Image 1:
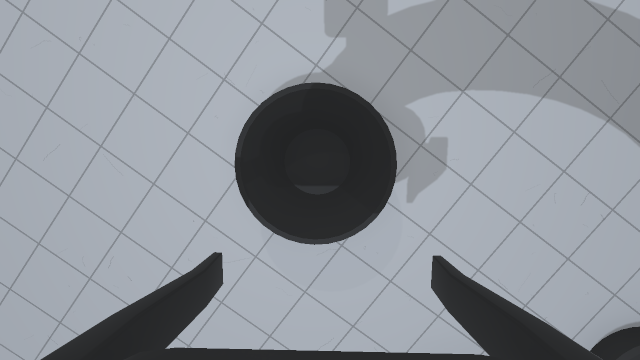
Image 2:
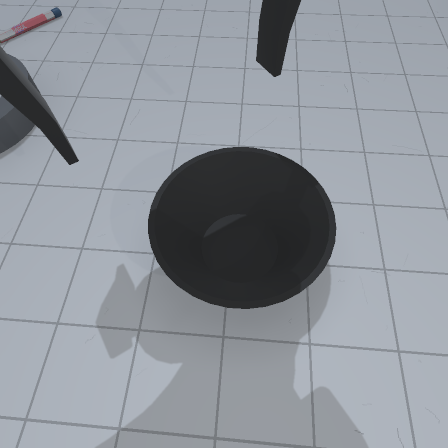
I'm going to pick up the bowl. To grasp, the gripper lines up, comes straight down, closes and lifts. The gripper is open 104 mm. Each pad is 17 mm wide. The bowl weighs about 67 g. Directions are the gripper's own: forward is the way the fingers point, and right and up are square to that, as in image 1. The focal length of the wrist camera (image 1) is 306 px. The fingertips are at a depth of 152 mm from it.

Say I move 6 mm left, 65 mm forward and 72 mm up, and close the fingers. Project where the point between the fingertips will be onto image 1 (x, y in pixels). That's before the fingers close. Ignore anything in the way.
(318, 128)

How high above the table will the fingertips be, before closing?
18 mm

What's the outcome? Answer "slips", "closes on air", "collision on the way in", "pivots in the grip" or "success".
success

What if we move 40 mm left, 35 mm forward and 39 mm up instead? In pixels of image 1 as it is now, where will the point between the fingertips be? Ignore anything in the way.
(259, 182)

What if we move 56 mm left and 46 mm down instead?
(217, 352)

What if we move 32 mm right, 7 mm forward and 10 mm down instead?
(388, 283)

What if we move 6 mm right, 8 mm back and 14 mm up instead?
(339, 249)

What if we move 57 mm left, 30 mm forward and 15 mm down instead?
(231, 271)

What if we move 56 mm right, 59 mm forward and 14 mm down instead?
(407, 254)

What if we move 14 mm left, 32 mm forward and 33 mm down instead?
(303, 298)

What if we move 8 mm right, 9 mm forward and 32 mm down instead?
(341, 319)
